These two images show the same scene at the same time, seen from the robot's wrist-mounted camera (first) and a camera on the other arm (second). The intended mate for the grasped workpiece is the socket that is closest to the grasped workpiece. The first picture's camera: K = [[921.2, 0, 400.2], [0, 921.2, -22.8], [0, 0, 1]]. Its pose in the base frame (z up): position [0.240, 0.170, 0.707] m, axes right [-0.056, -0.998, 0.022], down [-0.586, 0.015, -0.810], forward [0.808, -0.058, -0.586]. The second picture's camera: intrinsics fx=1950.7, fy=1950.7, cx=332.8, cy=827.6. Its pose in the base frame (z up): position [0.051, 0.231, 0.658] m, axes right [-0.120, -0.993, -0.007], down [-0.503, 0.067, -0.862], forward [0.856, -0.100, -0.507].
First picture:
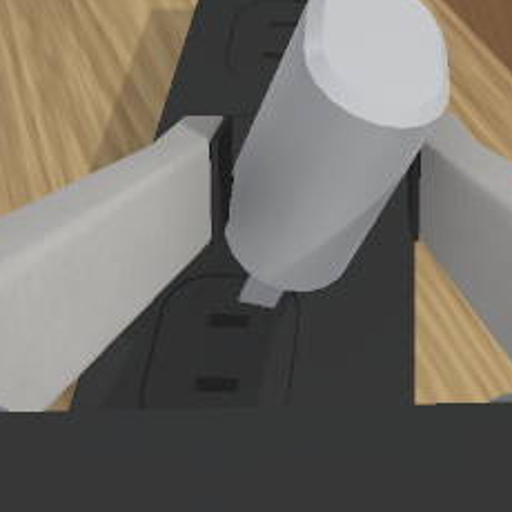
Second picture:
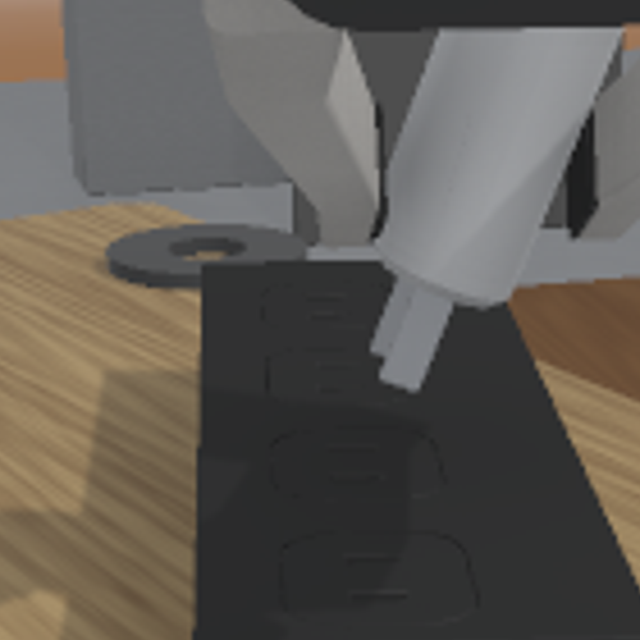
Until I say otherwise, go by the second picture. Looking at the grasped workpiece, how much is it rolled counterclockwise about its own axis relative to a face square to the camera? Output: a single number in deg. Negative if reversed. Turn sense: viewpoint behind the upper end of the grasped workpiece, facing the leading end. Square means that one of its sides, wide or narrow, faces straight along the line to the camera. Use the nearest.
13.5
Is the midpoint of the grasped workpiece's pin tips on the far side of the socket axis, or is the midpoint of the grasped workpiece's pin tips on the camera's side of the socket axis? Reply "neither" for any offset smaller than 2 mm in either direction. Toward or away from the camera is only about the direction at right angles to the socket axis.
Far side
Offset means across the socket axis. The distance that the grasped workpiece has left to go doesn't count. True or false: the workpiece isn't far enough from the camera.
False
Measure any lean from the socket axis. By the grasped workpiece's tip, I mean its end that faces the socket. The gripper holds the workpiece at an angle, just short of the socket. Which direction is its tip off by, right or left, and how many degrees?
Left, 21.1 degrees
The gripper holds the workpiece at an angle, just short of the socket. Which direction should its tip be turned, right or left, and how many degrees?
Right, 21.1 degrees
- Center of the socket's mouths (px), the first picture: x=222, y=350
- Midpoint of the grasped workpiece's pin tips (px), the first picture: x=259, y=270
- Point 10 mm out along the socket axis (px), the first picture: x=217, y=317
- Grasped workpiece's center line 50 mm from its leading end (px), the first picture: x=356, y=87
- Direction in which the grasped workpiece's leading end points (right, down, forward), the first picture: [-0.38, 0.73, 0.56]
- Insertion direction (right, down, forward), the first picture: [-0.02, 0.81, 0.59]
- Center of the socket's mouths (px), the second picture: x=355, y=462
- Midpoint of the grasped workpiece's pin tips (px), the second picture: x=392, y=371
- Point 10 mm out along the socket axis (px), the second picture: x=355, y=399
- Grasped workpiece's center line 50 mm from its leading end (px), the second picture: x=521, y=51
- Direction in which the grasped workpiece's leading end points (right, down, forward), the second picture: [-0.35, 0.80, 0.48]
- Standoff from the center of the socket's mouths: 0.0116 m
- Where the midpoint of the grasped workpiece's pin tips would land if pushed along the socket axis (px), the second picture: x=392, y=442
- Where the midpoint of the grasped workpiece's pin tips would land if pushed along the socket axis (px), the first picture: x=264, y=308
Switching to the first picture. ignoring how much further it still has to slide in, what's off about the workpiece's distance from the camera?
it's too far
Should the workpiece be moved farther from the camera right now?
No
